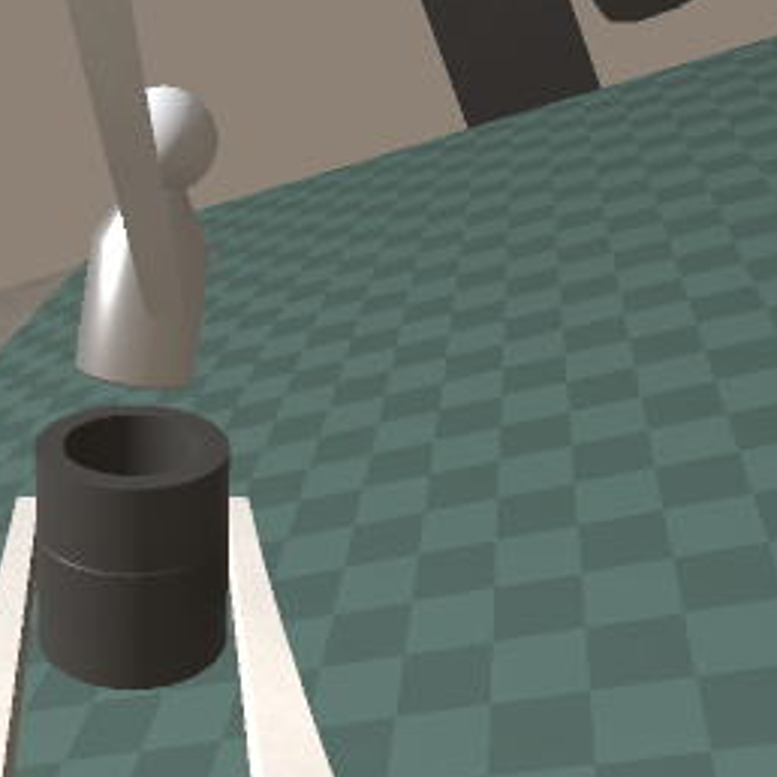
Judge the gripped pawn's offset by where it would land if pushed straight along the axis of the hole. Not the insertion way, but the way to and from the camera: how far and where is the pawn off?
1.8 mm too far from the camera
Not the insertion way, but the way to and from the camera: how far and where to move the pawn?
1.8 mm closer to the camera
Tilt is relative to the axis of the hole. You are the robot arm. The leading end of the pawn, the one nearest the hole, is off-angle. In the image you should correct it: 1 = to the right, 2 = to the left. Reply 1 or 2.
1
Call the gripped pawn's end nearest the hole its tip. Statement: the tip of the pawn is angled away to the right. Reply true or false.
false
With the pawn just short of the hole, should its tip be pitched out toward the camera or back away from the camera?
Back away from the camera
